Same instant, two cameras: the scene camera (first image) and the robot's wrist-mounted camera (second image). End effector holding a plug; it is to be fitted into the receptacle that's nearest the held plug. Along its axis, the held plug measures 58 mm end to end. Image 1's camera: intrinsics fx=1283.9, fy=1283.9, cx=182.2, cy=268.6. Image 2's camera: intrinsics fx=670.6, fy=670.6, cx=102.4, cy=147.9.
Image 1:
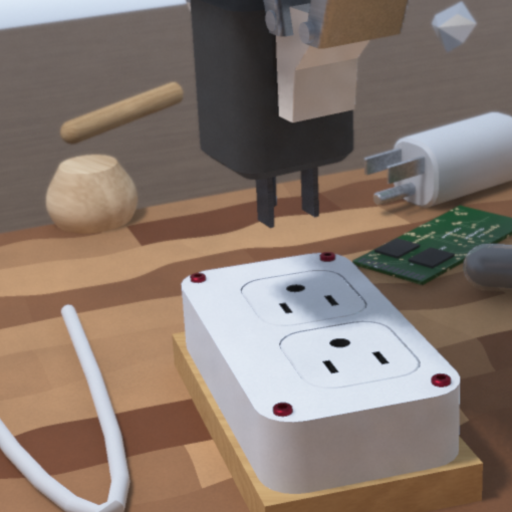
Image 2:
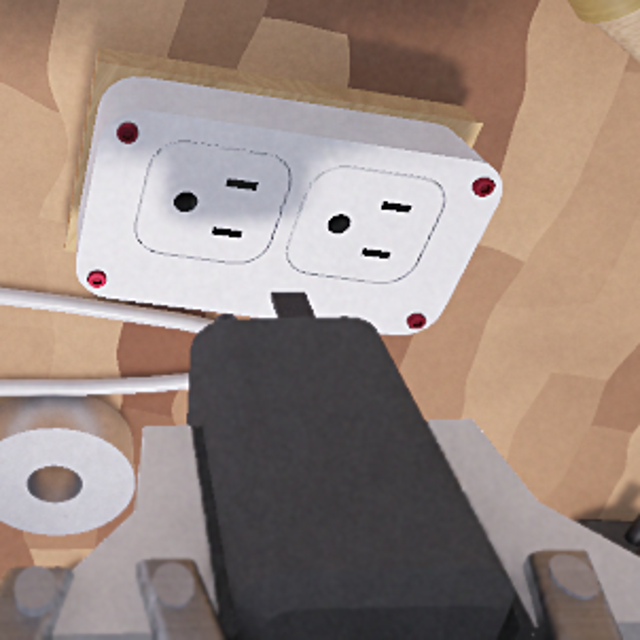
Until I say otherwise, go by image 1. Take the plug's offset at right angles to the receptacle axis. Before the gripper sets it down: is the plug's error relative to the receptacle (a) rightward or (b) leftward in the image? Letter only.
b
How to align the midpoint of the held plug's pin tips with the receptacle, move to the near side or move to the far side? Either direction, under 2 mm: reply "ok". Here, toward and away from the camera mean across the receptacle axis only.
Far side
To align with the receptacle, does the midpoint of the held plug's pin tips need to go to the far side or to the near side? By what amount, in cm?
Far side, 0.8 cm
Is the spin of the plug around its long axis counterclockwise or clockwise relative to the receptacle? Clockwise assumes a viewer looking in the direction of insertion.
Counterclockwise
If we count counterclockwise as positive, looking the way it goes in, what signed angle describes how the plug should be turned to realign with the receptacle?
-11°
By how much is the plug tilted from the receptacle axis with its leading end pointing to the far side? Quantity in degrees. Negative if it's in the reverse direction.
0
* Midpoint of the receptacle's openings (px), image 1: [302, 296]
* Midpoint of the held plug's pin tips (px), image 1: [278, 213]
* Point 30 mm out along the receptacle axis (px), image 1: [298, 191]
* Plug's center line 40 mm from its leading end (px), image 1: [272, 59]
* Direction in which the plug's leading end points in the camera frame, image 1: [0.07, 0.92, 0.40]
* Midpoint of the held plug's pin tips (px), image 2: [256, 320]
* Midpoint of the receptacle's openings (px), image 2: [211, 205]
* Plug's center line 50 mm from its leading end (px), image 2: [342, 598]
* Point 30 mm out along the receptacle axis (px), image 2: [237, 294]
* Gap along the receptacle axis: 2.7 cm
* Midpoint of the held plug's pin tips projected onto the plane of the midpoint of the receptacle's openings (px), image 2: [230, 237]
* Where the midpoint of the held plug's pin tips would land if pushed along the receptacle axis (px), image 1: [283, 310]
